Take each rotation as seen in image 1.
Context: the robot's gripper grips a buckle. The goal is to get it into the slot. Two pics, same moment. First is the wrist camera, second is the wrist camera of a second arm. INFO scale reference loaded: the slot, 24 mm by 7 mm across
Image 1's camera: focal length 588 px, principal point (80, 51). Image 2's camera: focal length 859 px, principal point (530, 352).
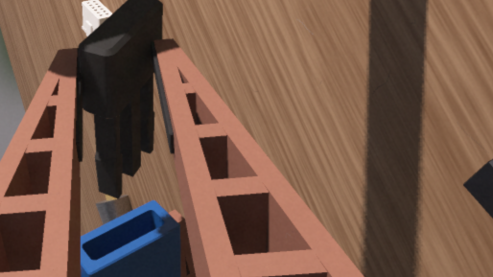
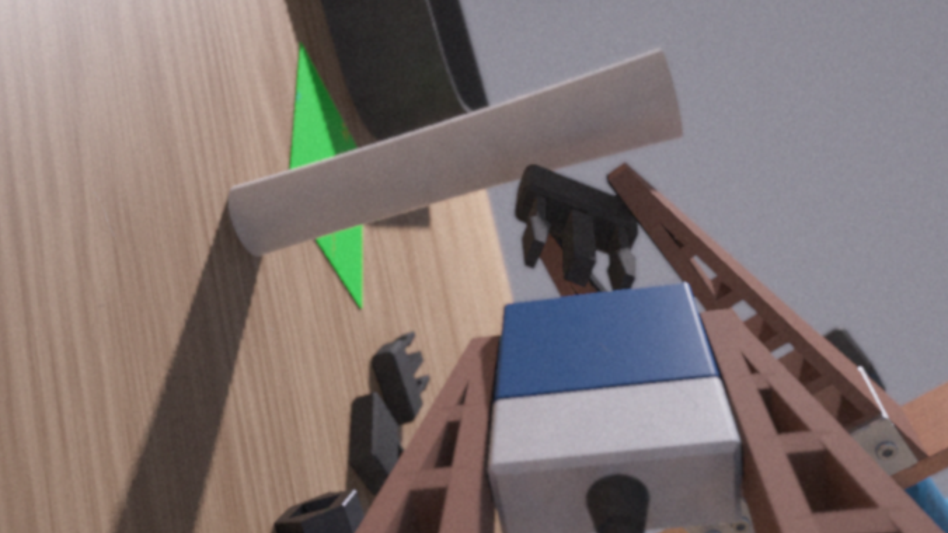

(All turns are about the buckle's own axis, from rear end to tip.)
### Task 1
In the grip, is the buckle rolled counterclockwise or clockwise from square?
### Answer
Clockwise
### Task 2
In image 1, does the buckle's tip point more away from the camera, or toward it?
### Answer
Away
